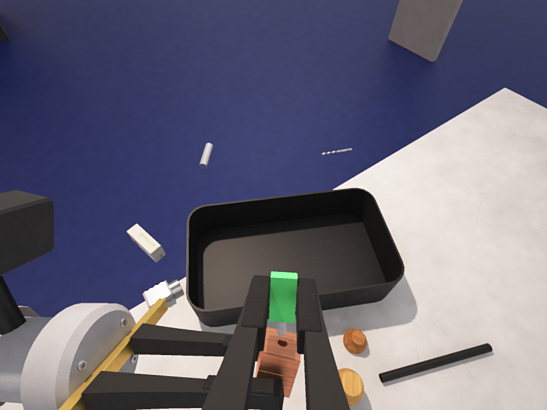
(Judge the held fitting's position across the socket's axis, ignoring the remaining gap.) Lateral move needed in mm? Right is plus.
1.6 mm
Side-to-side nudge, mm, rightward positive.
1.6 mm
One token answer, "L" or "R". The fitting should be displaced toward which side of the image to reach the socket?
R
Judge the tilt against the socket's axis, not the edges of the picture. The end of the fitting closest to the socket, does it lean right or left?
It leans right.
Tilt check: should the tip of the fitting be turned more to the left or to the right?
left
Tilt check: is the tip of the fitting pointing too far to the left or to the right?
right
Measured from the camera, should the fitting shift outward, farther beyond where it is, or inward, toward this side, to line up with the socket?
Outward
